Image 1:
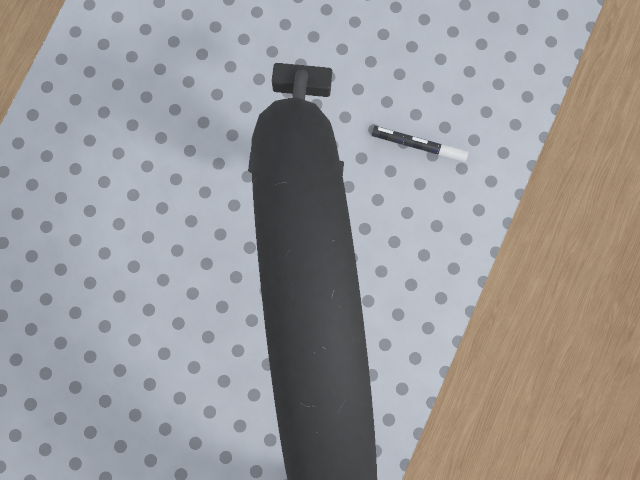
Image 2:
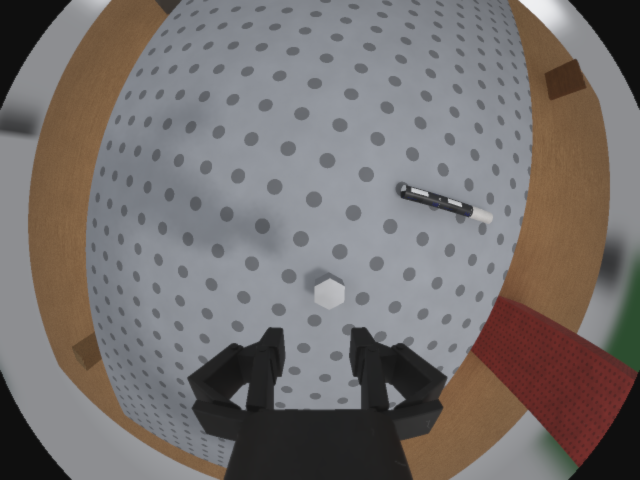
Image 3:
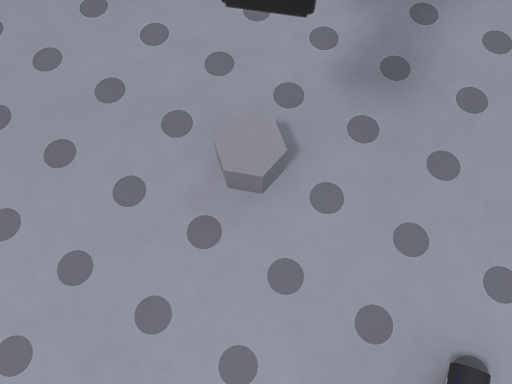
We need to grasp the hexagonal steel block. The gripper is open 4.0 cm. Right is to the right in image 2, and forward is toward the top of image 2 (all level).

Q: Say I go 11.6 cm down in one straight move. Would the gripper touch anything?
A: Yes
